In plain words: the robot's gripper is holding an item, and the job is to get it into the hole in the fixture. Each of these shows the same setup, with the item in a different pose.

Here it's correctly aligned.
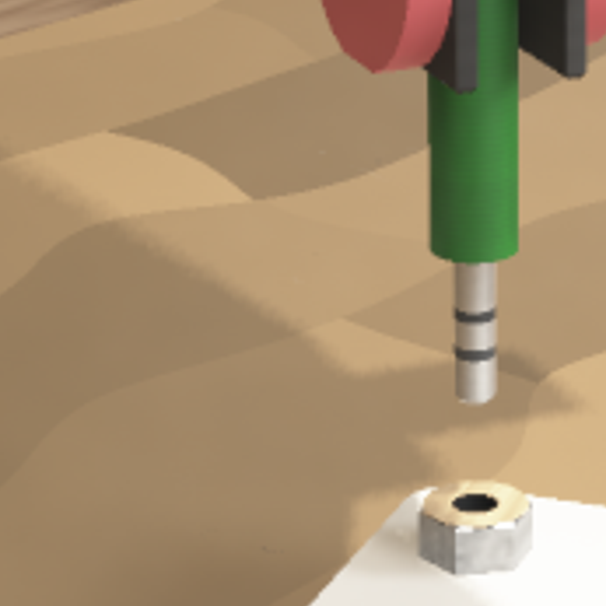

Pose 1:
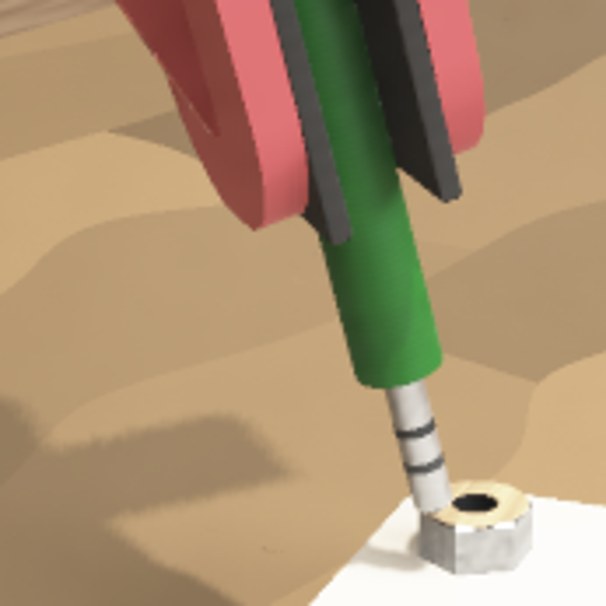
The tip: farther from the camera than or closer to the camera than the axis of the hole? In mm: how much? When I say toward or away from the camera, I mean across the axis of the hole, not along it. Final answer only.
4.5 mm closer

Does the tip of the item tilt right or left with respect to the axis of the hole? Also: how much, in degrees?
12° right

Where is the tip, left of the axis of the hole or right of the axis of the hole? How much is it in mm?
3.6 mm left
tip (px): (434,505)
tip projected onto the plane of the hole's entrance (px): (434,526)
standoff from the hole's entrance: 2.0 mm

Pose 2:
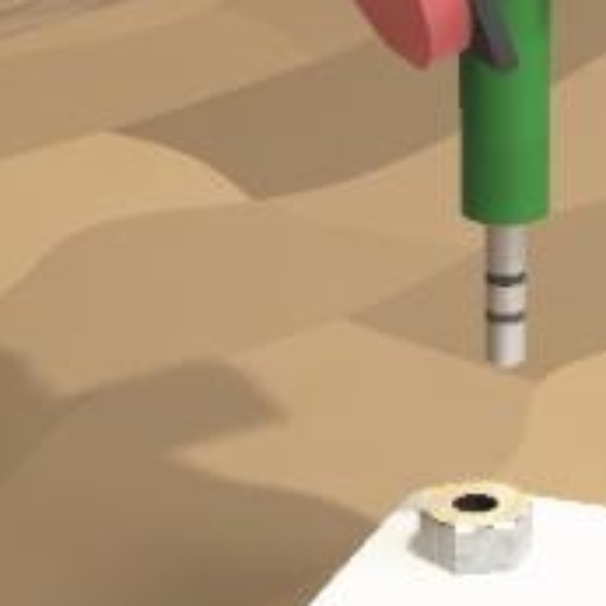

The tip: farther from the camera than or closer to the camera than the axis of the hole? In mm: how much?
1.2 mm farther

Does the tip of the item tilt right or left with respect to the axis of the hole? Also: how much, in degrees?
0°

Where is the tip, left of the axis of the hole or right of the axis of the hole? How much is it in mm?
2.7 mm right
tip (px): (505,362)
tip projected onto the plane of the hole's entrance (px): (505,497)
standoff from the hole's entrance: 13.0 mm

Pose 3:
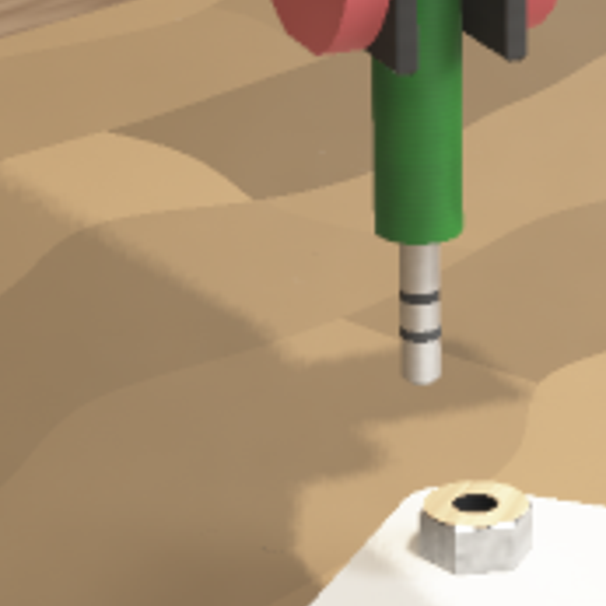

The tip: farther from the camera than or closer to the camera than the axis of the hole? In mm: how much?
2.4 mm farther

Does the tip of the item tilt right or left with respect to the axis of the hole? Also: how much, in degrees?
0°

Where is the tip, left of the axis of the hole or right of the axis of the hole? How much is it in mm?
4.7 mm left
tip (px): (420,379)
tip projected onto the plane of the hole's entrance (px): (422,492)
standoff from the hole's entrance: 10.9 mm

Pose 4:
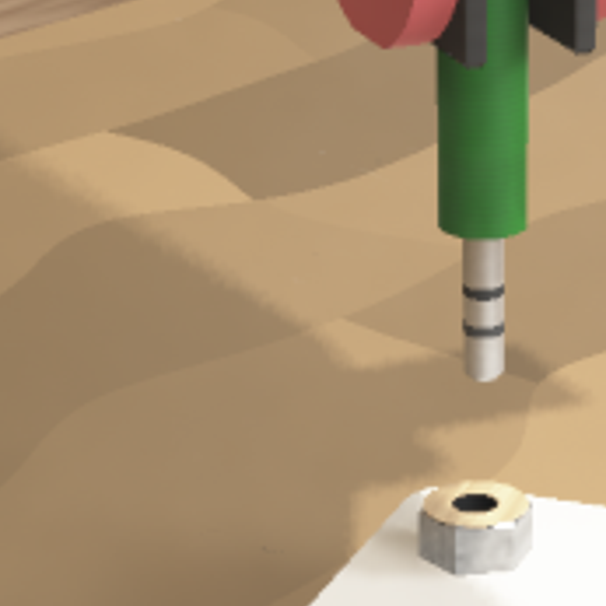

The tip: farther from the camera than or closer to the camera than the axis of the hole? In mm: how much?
0.7 mm farther

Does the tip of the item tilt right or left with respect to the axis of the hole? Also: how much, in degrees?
0°

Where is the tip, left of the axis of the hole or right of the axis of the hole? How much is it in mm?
0.8 mm right
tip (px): (483,375)
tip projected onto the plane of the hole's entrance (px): (484,500)
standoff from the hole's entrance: 11.9 mm

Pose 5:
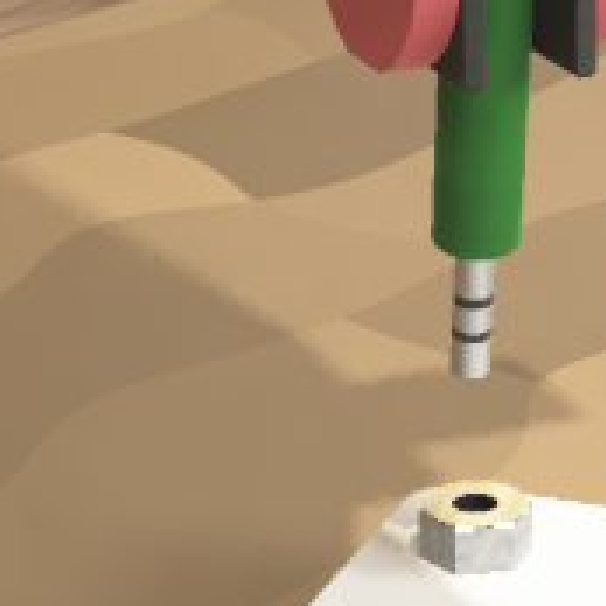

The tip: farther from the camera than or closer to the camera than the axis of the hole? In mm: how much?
3.0 mm farther

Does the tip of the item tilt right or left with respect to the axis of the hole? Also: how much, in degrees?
3° left

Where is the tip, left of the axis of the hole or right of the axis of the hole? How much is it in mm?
0.5 mm left
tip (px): (469,372)
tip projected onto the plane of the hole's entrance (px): (470,489)
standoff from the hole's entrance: 11.3 mm

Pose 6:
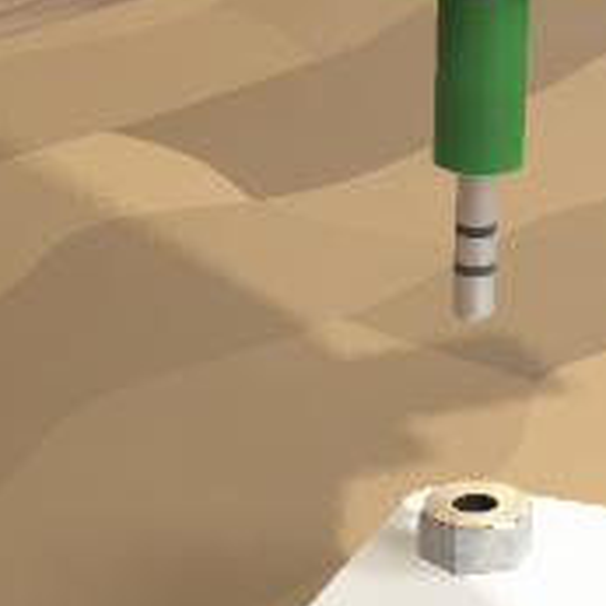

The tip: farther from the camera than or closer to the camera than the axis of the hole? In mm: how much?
0.0 mm

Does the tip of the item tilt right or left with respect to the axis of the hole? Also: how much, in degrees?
2° left

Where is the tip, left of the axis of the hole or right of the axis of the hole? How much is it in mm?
0.2 mm left
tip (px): (472,316)
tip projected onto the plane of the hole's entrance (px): (473,503)
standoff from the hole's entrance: 17.8 mm
